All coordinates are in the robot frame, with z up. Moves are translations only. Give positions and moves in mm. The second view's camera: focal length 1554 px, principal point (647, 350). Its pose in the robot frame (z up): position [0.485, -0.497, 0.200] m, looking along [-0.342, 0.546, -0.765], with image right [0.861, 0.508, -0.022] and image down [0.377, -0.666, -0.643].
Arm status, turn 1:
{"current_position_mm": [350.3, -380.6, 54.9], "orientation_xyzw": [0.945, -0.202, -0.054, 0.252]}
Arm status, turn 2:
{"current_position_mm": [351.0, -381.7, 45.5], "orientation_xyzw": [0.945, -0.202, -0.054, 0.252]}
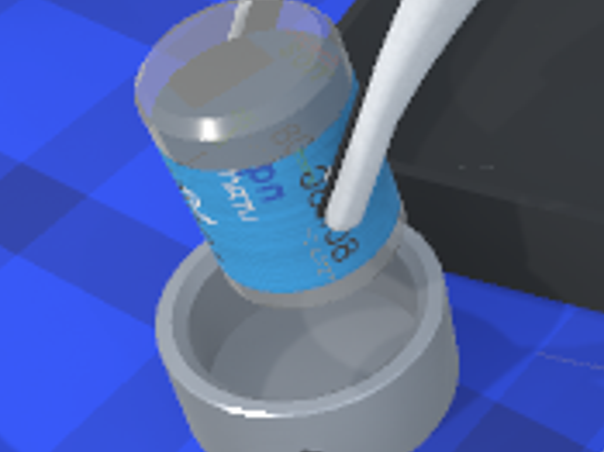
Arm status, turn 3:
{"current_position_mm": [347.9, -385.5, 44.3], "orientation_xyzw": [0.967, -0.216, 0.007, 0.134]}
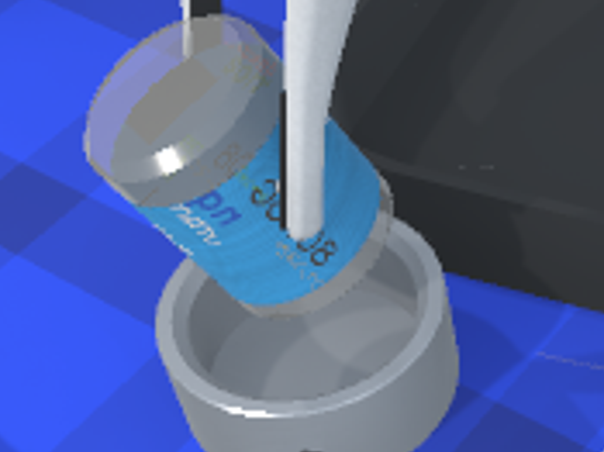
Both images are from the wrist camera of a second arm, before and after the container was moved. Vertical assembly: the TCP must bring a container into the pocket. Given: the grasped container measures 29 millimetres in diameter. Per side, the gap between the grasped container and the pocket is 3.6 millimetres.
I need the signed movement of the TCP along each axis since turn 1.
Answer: [-2.4, -4.9, -10.6]
